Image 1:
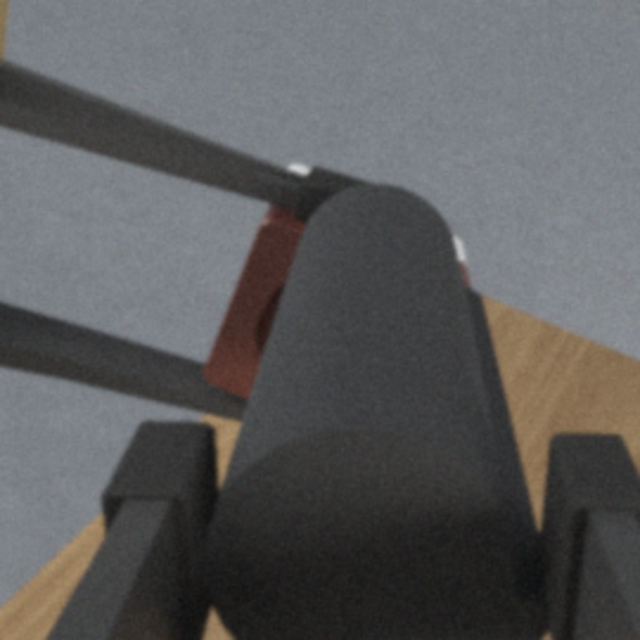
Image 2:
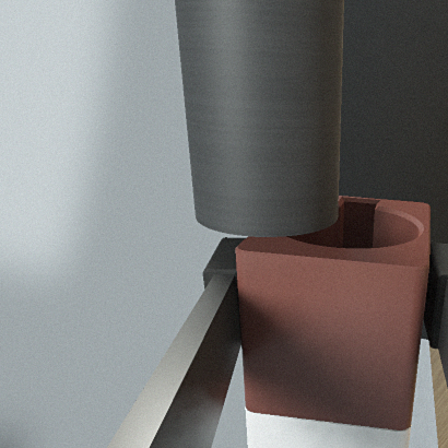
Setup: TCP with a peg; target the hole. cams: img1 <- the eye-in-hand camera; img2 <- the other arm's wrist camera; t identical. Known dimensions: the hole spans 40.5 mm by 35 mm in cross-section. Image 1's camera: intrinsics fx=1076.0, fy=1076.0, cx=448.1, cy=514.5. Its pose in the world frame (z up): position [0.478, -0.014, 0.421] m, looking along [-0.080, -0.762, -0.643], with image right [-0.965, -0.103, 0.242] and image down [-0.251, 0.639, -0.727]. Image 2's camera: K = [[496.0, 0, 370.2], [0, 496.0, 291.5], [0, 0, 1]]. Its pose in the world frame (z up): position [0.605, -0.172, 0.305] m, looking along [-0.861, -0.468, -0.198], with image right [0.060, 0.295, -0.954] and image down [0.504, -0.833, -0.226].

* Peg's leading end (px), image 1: [378, 266]
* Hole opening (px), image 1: [339, 347]
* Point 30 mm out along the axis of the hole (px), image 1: [332, 398]
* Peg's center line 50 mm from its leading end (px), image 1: [373, 343]
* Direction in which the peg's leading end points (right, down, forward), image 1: [-0.04, -0.47, 0.88]
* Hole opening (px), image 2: [348, 222]
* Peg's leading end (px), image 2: [268, 214]
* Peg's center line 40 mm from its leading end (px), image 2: [262, 33]
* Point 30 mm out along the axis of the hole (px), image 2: [353, 90]
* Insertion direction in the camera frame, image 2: [-0.06, 0.90, 0.42]
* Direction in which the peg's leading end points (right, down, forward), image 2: [-0.06, 0.90, 0.42]
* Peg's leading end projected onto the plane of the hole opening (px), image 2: [268, 214]
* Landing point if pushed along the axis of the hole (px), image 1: [378, 266]
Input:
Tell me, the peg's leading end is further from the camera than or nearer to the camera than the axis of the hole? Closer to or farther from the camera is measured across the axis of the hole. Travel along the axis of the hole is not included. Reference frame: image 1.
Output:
Nearer
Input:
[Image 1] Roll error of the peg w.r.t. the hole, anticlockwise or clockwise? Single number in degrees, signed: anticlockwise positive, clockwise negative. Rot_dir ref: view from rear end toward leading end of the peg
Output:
-2
